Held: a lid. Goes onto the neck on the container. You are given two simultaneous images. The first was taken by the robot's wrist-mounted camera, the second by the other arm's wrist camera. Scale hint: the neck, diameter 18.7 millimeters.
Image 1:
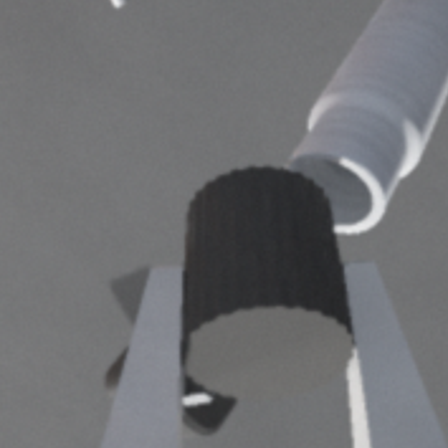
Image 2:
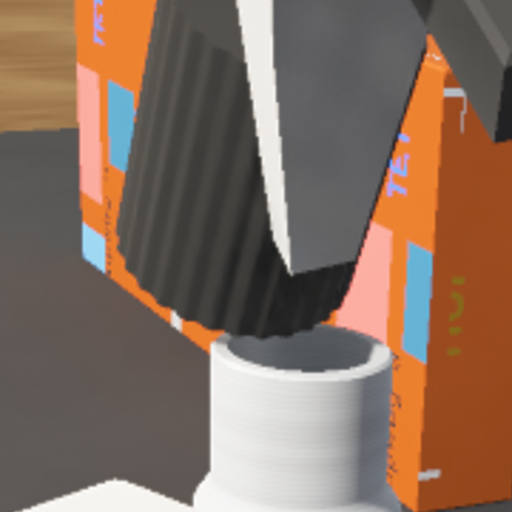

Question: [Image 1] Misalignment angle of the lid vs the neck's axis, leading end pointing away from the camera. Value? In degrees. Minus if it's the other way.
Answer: 11

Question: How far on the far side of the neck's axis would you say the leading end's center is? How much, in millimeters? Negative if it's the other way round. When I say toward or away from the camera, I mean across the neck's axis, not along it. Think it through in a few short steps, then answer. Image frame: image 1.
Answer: Image 1: leading end at [259, 218], neck at [331, 194]
Image 2: leading end at [235, 253], neck at [302, 347]
Let g be the gap along the axis, d the offset away from image 1's camera, and s the offset to the right in image 1
s ≈ -8.2 mm
In image 1 it looks 9.6 mm out along the axis: 0.72 g + 0.69 d + 0.03 s = 9.6
In image 2 it looks -7.2 mm across the axis (right is positive): -1.0 d + 0.06 s = -7.2
Solving: g = 7.2 mm, d = 6.7 mm
=> 6.7

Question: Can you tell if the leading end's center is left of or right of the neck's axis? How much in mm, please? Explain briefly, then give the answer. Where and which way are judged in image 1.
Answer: Leading end at [259, 218], neck at [331, 194]
Gap along the axis ≈ 7.2 mm
Pushed straight on, it lands at [276, 192]
Its miss has a component of 46.7 px left
Scale that way ≈ 5.69 px/mm
Offset = 46.7 / 5.69 = 8.2 mm
=> left, 8.2 mm

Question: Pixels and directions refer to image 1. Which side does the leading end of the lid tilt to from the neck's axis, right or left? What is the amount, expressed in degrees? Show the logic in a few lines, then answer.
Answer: Leading end at [259, 218]
30 mm back along its center line: [268, 356]
If it were straight, that would be at [169, 340]
The difference has a component of 89.6 px right
At about 6.89 px/mm, that's 89.6 / 6.89 = 13.0 mm
Its rear end leans asin(13.0 / 30) = 26° that way, so its leading end points left
=> left, 26°
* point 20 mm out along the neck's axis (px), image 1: [283, 272]
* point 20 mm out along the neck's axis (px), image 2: [308, 146]
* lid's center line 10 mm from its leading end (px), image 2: [254, 176]
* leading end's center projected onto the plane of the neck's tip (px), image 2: [234, 321]
